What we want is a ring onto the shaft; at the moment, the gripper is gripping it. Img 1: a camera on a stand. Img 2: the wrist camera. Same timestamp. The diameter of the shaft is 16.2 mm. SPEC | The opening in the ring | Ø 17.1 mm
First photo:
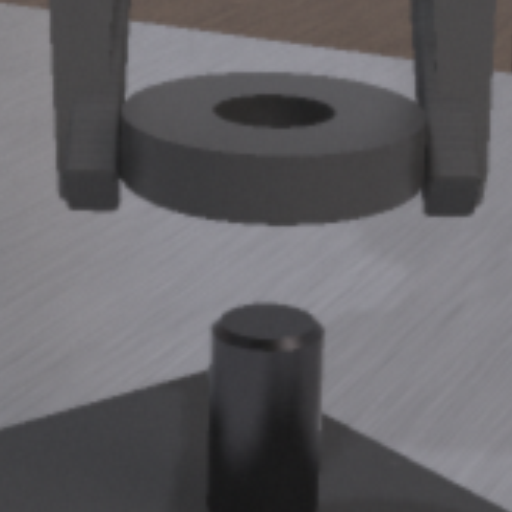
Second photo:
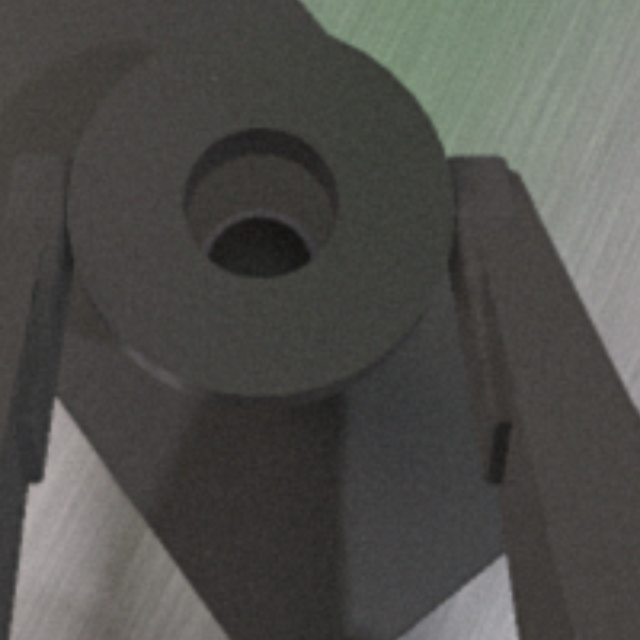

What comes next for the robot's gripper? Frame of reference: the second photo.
It's lined up and straight, so slide it straight on.
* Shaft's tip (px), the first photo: (267, 320)
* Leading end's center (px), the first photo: (272, 176)
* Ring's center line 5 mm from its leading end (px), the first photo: (273, 142)
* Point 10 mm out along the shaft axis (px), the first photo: (270, 253)
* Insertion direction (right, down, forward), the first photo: [-0.04, 0.97, 0.23]
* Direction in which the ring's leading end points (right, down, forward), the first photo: [-0.04, 0.97, 0.23]
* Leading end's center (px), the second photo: (260, 225)
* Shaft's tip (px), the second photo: (259, 267)
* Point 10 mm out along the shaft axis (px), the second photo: (259, 248)
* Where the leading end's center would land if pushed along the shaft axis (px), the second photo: (259, 269)
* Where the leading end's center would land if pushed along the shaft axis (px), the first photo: (268, 320)
